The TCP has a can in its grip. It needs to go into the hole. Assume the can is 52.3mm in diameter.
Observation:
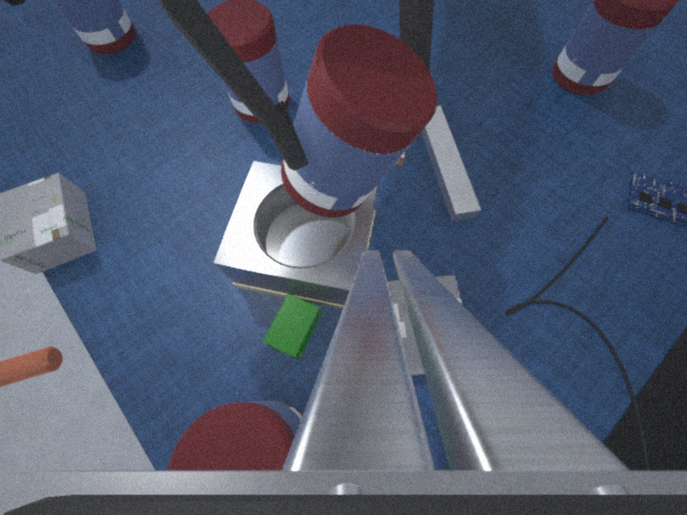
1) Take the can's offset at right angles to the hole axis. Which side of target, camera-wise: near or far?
Far.

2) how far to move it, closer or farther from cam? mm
closer, 12.2 mm

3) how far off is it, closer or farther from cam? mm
farther, 12.2 mm

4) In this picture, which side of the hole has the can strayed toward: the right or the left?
It has strayed toward the right.

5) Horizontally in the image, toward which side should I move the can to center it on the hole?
The left.

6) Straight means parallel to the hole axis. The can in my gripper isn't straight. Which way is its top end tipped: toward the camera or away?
Toward the camera.

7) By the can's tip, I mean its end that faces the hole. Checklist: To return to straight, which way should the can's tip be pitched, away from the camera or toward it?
The tip should be pitched 6° toward the camera.

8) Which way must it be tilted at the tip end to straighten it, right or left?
right

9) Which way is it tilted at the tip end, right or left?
left
